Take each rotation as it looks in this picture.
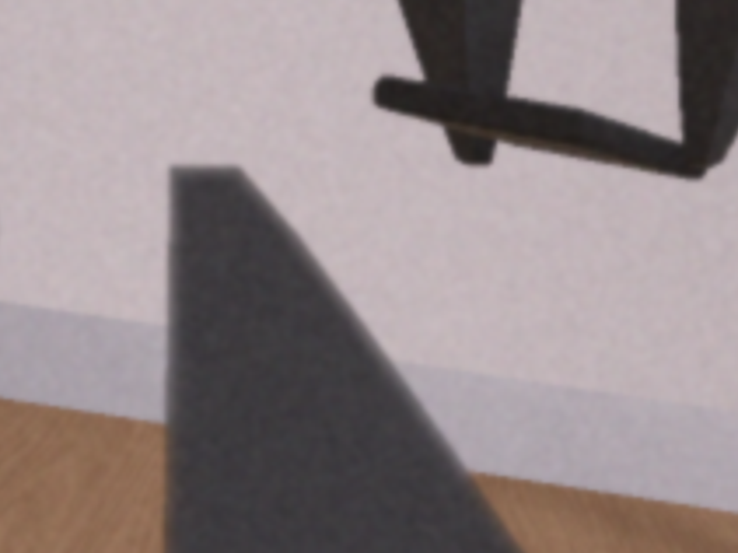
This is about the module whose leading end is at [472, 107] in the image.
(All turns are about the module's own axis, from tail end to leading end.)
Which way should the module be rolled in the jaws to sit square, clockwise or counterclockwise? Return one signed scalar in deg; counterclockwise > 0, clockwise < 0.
10.3
